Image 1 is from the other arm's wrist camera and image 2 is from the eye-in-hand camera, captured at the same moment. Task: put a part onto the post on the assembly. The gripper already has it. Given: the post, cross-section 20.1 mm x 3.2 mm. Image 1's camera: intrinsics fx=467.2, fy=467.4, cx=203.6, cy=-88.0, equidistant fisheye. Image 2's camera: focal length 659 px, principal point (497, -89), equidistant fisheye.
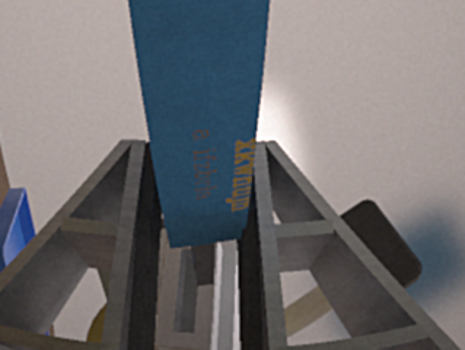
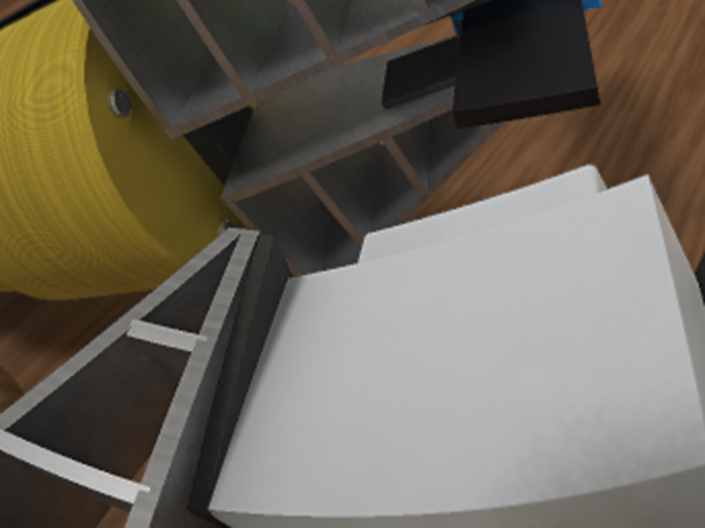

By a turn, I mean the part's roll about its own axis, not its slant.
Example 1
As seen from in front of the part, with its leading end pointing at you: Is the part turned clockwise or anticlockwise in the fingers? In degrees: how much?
26° clockwise
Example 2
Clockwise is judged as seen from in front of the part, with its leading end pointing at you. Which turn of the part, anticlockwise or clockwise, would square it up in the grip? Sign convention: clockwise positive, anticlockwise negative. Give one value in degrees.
-26
